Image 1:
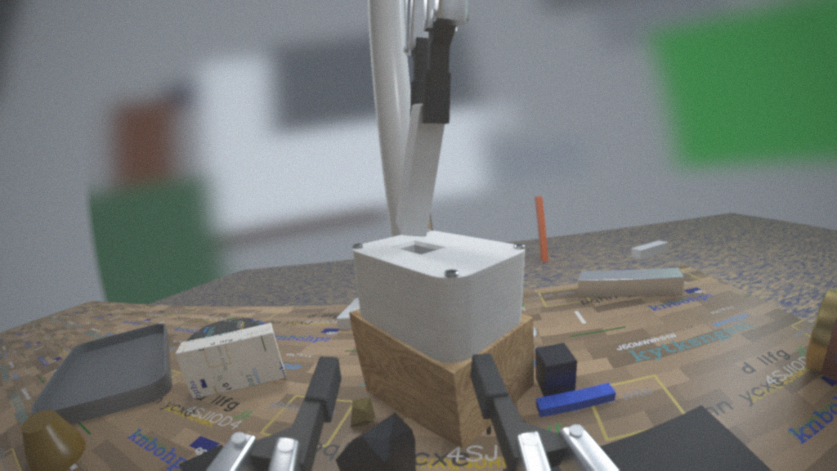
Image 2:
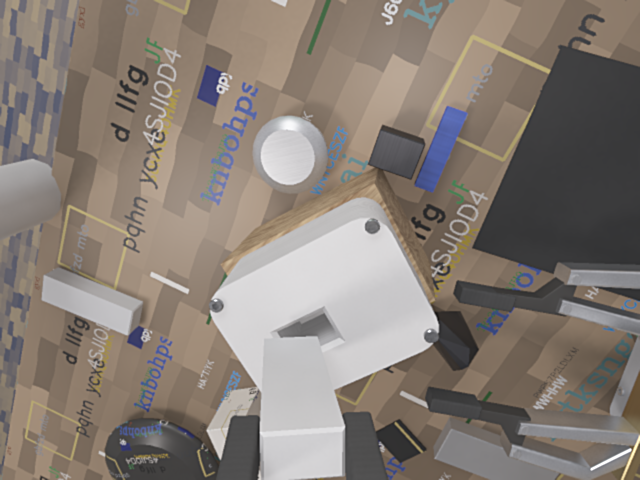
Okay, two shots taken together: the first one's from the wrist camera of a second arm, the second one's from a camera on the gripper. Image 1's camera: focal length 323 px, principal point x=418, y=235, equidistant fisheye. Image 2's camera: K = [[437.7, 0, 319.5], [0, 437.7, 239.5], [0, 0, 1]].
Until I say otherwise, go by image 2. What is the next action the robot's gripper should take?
Tilt the gripped block's back end 8° left and 11° away from the camera, pivoting on its tip. Roll it 29° counterclockwise, as seen from its back end. Shift the gripped block 5.5 mm right and 3.6 mm toward the camera. Then guide it straight in.
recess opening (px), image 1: x=417, y=246
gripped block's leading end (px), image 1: x=410, y=229
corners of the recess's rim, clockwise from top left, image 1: x=394, y=246, x=414, y=241, x=441, y=247, x=421, y=253
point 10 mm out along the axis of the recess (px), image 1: x=416, y=229
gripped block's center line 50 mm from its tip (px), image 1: x=423, y=142
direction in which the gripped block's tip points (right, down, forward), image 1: [-0.15, 0.93, 0.34]
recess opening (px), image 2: x=307, y=337
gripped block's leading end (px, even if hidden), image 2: x=291, y=352
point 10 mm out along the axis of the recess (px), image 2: x=305, y=349
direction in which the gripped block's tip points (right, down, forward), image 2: [-0.11, -0.12, 0.99]
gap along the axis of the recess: 9.0 mm
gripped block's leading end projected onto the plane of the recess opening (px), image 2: x=293, y=341
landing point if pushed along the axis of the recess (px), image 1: x=411, y=244

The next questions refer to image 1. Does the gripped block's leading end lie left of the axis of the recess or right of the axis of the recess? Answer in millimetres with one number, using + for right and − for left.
-3.6

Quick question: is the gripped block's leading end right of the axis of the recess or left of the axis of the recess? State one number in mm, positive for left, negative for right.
3.6
